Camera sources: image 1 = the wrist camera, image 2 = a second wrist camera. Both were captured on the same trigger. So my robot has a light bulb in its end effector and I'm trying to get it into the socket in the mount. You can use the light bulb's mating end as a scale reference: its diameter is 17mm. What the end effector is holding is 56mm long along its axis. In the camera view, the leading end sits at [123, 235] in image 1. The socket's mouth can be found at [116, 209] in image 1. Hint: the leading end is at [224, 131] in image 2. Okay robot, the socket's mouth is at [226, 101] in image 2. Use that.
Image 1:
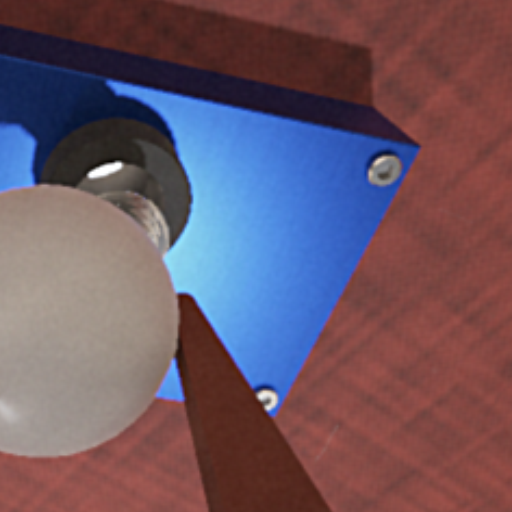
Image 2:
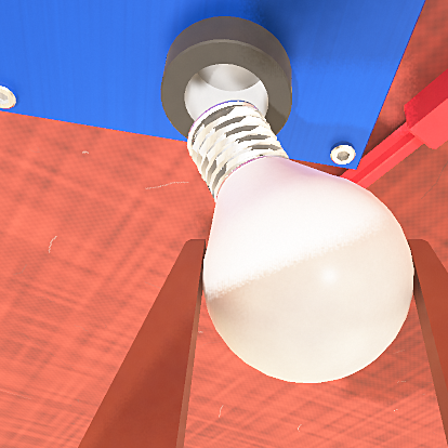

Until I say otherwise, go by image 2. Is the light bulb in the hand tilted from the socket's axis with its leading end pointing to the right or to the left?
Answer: left
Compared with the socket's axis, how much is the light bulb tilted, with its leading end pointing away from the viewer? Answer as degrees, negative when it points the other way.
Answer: -4
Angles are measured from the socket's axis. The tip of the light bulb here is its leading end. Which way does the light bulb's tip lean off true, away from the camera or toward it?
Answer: Toward
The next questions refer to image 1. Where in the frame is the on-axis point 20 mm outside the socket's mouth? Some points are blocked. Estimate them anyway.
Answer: [131, 262]
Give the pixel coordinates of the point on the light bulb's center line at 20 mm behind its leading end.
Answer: [86, 274]
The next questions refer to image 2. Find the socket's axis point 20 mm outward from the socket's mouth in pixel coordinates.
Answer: [221, 162]
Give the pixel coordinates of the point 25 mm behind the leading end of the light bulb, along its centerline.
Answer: [275, 221]
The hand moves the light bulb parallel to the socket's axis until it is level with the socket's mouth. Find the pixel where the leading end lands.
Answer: [227, 101]
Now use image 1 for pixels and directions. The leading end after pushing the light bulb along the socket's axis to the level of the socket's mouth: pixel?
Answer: [116, 210]
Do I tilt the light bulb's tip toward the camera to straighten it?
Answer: Yes.
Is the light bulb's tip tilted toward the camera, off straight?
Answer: No.
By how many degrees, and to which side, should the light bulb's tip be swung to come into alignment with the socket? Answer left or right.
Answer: 21 degrees, left
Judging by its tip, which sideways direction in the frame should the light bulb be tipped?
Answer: Left
